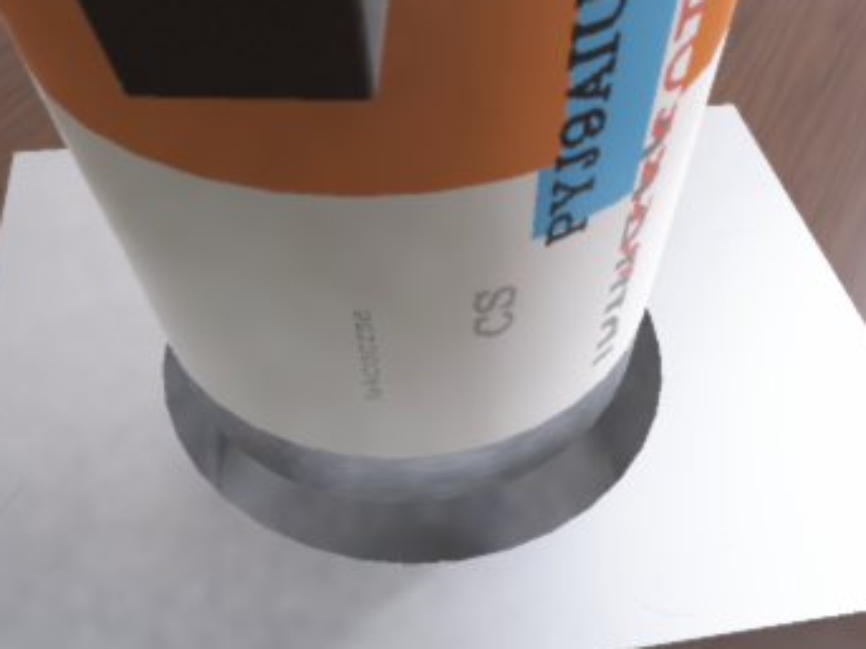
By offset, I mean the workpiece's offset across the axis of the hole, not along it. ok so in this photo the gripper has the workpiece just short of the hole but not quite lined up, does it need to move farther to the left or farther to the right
farther to the right

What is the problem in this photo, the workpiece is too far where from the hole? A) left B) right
A

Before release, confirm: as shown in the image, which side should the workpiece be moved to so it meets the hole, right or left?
Right

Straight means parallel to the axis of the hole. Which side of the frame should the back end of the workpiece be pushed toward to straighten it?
Right

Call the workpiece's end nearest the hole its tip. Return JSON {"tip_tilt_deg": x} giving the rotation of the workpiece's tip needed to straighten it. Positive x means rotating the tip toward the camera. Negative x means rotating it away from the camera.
{"tip_tilt_deg": 2}

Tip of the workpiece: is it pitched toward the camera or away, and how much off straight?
Away, 2°

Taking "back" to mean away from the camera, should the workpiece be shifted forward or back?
forward
